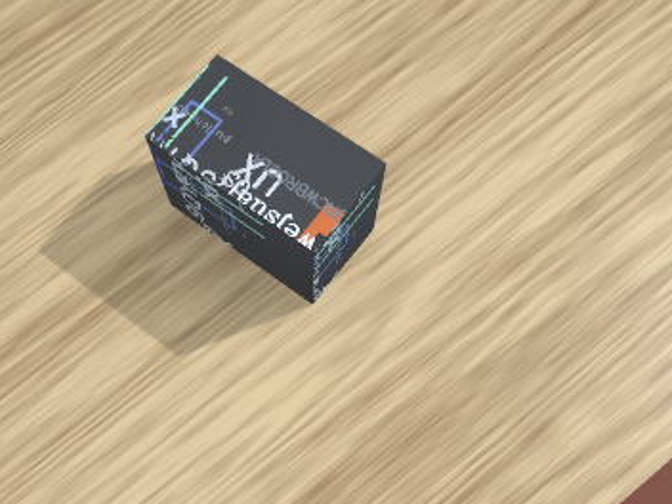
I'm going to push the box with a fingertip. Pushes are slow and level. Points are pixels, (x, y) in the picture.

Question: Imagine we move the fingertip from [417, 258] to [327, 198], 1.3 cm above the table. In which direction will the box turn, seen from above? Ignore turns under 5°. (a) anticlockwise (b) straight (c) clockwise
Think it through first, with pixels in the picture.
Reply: In the picture, it goes mostly left.
The center of mass is at [267, 186]. Projected to the push's height, it's at [268, 196].
The push's line passes above the center of mass.
Pushing left, above the center of mass, turns it counterclockwise.
Answer: a
